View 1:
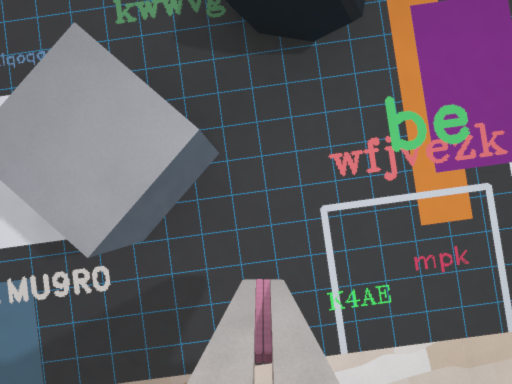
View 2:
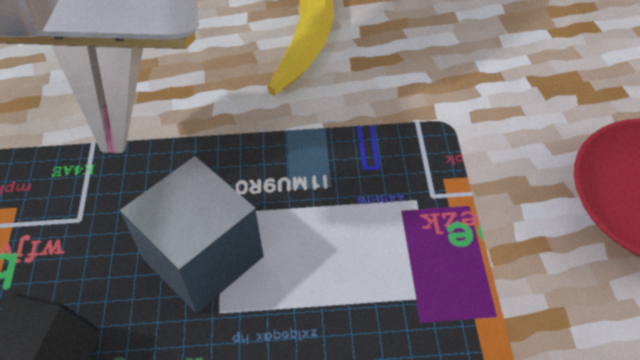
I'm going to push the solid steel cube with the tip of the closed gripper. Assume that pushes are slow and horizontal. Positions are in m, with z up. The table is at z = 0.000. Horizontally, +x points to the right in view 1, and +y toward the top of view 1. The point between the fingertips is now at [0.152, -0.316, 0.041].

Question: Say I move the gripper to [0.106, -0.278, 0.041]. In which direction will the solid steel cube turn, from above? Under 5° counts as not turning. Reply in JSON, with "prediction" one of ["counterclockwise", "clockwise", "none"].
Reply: {"prediction": "none"}

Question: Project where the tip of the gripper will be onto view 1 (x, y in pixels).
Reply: [129, 171]

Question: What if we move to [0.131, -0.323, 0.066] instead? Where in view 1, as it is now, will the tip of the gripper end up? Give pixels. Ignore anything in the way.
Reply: [186, 325]

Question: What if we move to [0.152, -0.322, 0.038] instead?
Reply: [263, 298]
